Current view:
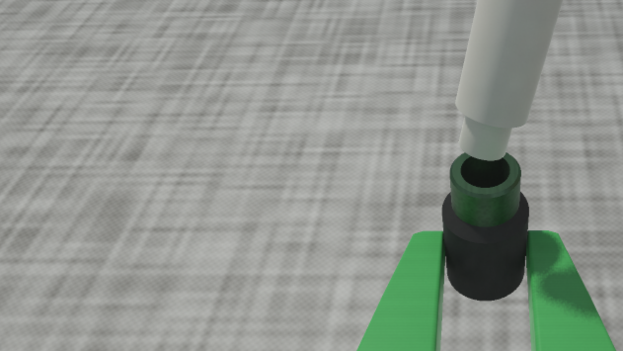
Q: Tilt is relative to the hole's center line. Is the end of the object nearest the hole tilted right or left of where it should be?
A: left
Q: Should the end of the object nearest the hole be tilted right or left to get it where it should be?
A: right
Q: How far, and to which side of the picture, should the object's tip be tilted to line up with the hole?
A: 13.7° to the right
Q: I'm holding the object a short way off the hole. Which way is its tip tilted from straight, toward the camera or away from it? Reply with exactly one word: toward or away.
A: toward
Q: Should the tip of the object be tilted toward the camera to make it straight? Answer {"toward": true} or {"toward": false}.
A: {"toward": false}
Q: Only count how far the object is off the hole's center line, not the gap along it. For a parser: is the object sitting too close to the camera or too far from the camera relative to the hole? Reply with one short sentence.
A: It is too close to the camera.
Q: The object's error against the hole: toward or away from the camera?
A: Toward
